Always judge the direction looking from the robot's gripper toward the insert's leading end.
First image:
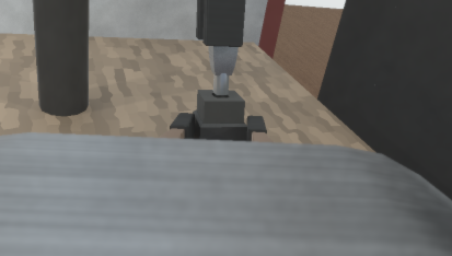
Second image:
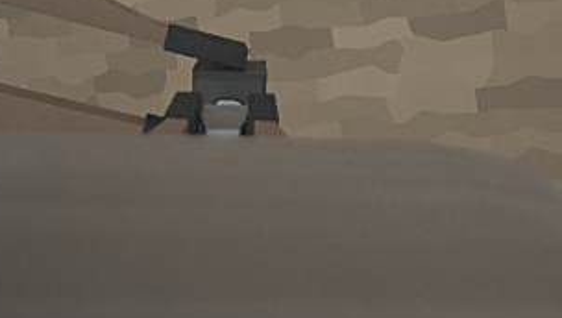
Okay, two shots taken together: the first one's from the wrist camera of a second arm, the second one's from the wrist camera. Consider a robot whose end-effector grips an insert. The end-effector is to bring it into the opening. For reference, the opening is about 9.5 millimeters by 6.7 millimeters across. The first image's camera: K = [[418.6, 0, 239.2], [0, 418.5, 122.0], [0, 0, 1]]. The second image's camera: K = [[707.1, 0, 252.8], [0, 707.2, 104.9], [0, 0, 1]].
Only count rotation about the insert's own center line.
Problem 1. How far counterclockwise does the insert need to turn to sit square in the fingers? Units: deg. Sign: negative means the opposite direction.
0
